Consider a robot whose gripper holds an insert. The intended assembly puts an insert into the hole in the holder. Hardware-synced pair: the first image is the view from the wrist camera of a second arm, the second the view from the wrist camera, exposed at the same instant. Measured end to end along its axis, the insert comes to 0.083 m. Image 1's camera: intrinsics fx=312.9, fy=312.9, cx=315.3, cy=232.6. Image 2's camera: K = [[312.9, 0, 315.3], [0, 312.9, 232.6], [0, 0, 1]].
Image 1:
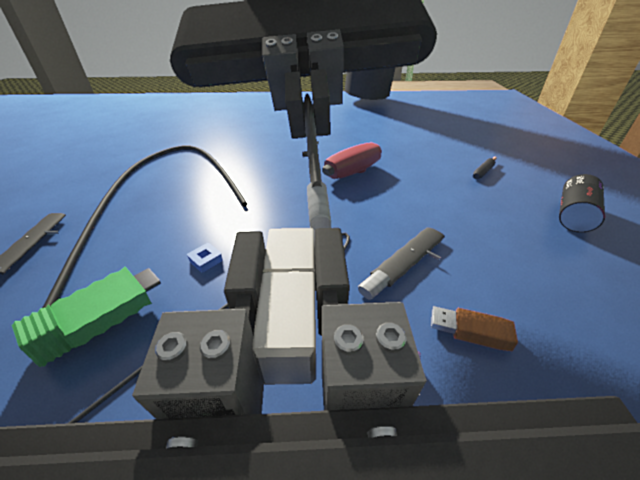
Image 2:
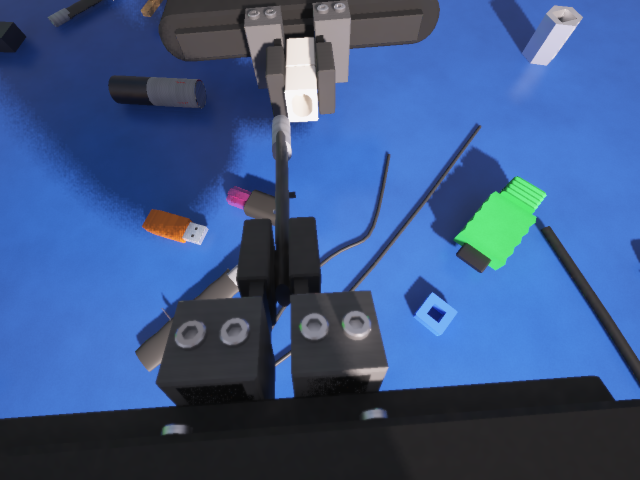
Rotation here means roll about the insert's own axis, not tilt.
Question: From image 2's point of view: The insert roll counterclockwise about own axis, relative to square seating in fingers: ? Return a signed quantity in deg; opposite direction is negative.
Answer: 0.0
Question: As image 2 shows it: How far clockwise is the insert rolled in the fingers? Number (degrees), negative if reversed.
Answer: 0.0
